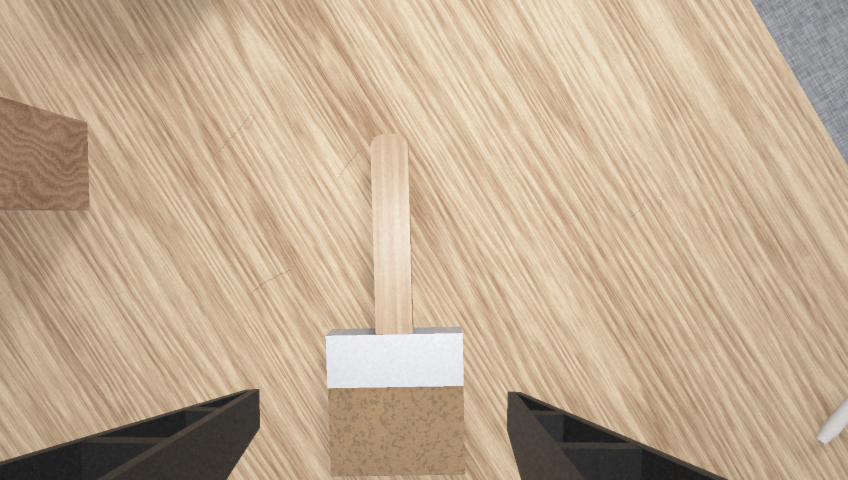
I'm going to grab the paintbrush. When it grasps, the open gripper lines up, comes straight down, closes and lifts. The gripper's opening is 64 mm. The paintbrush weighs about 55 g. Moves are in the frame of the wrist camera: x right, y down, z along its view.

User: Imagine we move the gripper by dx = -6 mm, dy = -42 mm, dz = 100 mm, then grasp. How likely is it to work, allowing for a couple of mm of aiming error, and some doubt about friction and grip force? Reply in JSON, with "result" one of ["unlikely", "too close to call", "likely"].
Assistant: {"result": "likely"}
